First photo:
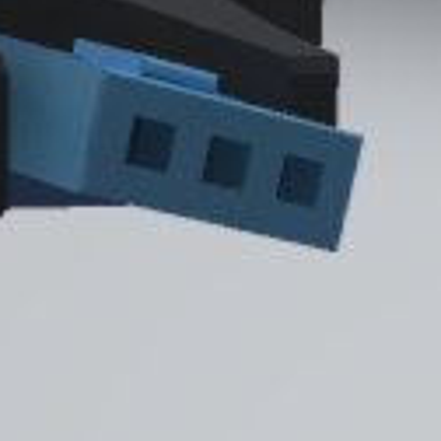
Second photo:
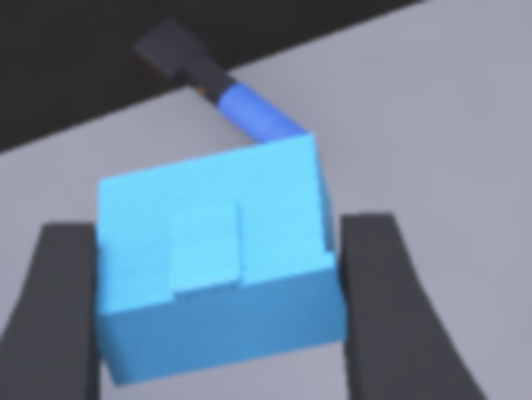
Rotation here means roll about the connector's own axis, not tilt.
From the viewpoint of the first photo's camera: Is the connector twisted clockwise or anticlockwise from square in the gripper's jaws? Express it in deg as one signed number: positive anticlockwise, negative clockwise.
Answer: -13
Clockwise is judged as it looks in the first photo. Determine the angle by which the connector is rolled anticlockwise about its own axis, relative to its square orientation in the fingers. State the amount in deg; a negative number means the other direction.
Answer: -13
